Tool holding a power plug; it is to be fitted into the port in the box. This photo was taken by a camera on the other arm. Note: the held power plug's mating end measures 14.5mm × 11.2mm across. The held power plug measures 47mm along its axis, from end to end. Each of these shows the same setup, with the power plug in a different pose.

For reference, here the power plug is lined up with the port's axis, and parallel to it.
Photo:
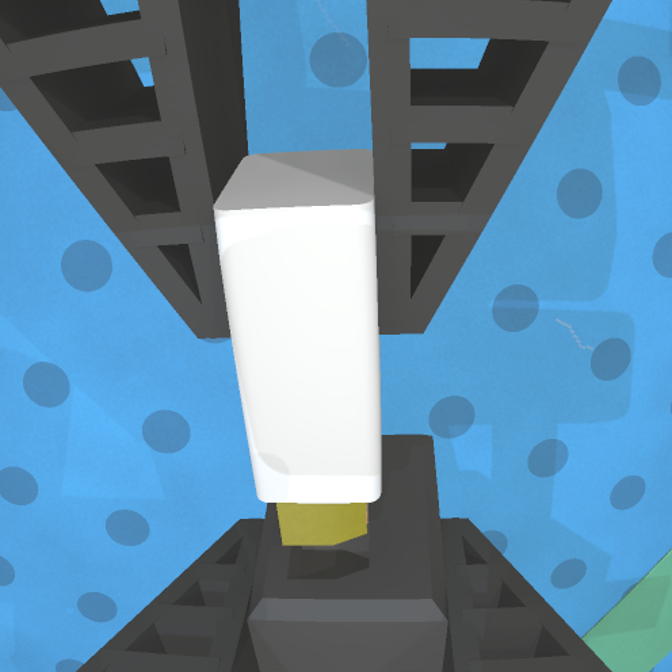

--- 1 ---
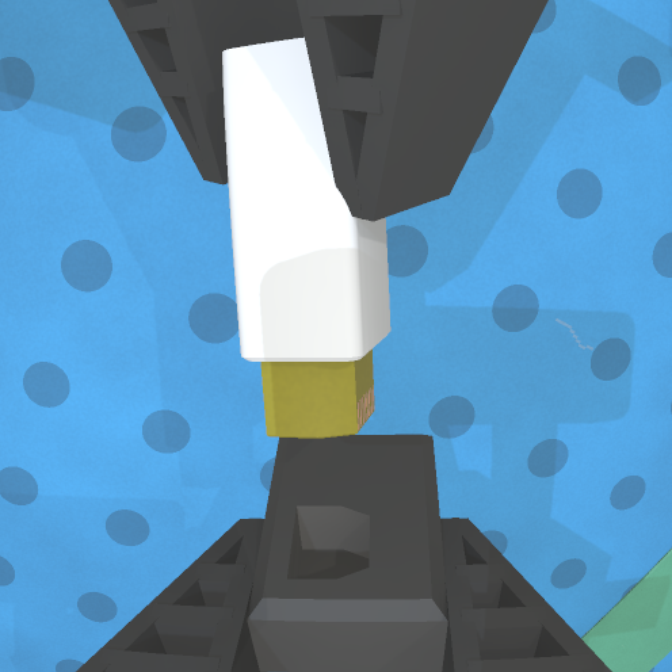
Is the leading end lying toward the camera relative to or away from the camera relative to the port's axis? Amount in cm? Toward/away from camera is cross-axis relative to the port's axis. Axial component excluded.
0.32 cm away

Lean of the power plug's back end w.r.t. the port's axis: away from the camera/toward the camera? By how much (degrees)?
21° away

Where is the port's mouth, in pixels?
[330, 540]

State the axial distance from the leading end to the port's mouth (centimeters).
1.95

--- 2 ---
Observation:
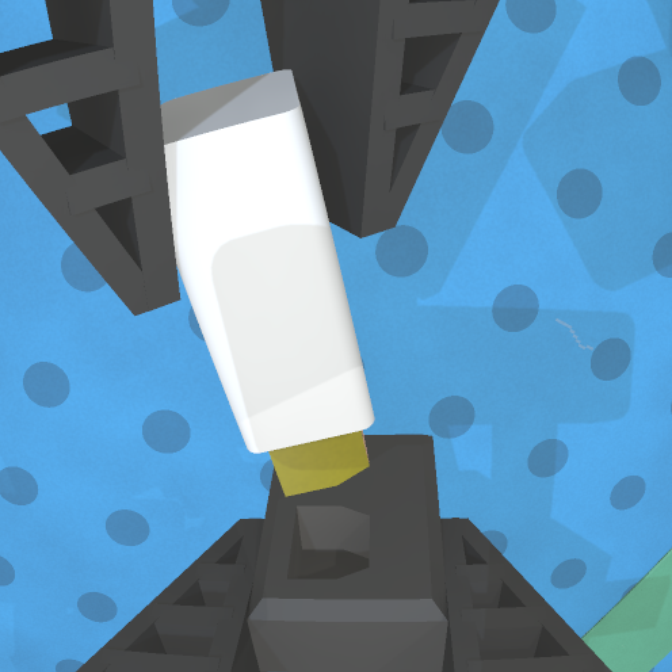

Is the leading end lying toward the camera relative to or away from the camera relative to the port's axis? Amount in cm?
0.19 cm away

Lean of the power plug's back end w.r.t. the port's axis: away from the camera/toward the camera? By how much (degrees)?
3° toward

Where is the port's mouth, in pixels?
[330, 540]

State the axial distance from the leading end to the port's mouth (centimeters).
1.58

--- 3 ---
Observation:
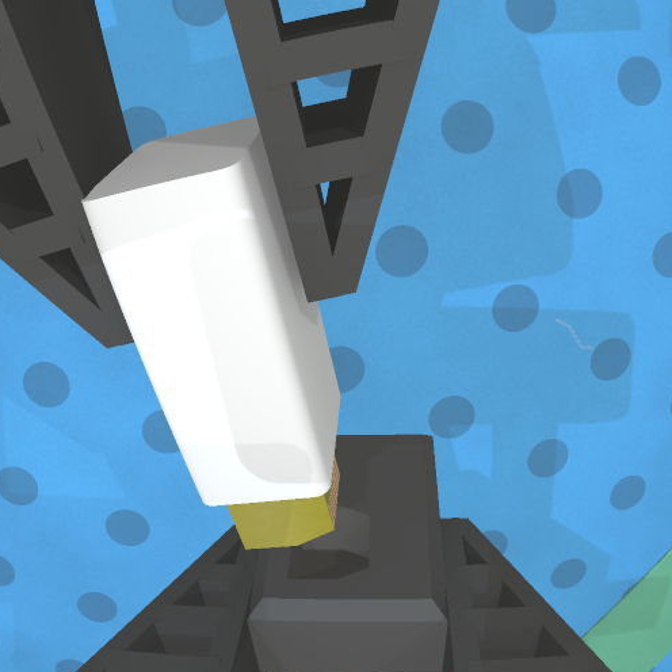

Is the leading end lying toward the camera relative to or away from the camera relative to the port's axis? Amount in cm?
0.44 cm toward

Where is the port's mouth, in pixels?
[330, 540]

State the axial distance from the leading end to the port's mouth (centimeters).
1.21

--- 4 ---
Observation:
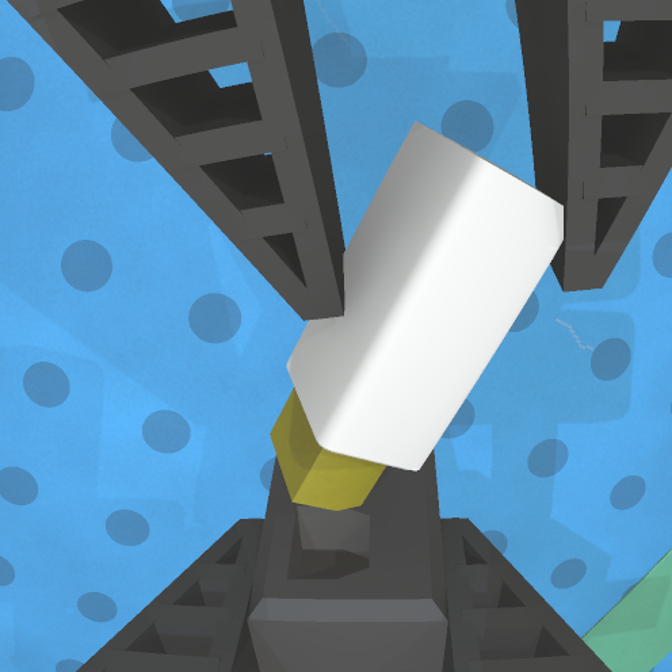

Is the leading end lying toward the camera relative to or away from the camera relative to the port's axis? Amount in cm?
0.18 cm away

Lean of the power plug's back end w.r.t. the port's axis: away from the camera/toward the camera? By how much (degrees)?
6° away

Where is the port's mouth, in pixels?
[330, 540]

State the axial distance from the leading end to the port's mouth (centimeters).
1.16

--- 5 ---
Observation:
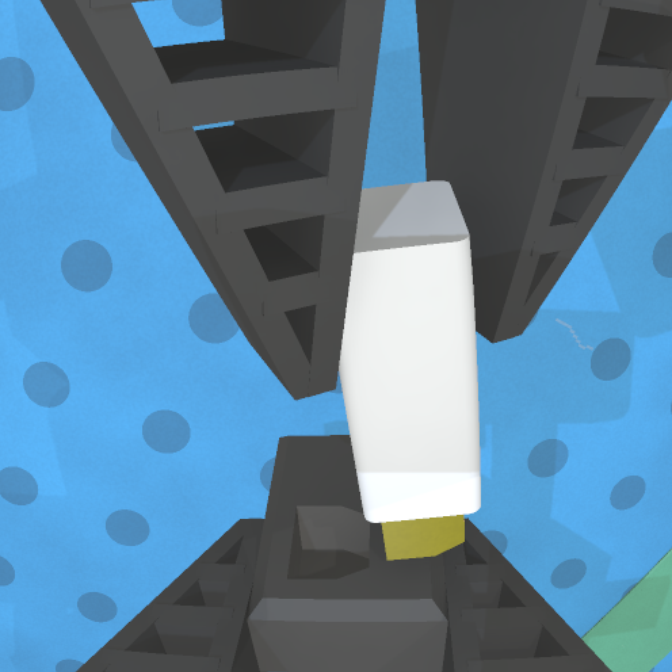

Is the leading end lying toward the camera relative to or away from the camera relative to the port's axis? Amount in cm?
0.22 cm away

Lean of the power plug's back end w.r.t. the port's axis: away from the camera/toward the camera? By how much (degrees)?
0°

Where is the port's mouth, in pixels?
[330, 540]

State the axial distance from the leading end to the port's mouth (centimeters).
0.15

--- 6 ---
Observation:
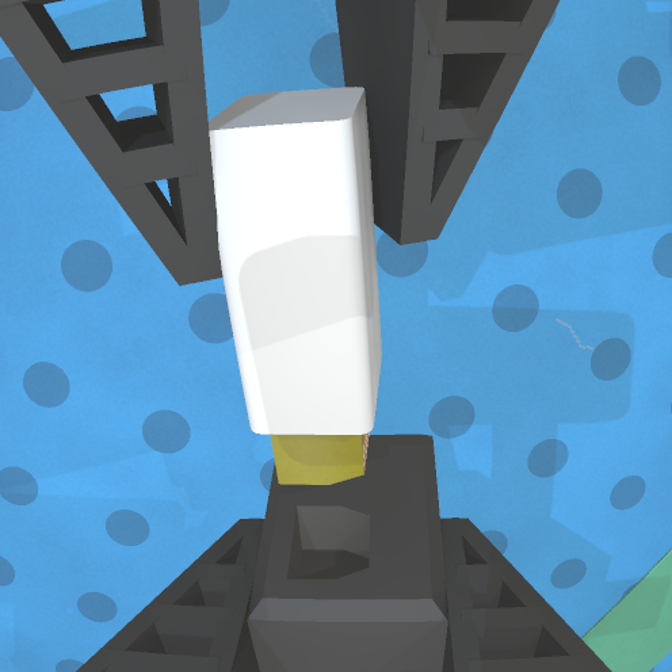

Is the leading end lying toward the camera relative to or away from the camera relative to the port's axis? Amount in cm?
0.47 cm away

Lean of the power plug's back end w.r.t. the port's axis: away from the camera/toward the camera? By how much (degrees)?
1° away

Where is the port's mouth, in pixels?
[330, 540]

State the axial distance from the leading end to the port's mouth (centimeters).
1.32

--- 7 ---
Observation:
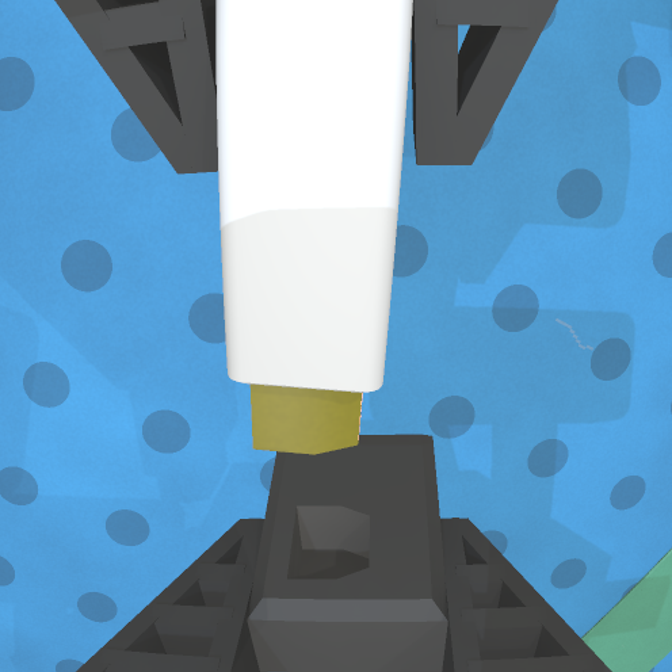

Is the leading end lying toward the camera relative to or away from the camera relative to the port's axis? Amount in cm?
0.56 cm toward

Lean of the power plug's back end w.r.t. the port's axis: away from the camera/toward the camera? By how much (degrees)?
1° toward

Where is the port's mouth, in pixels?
[330, 540]

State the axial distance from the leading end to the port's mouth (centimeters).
2.74
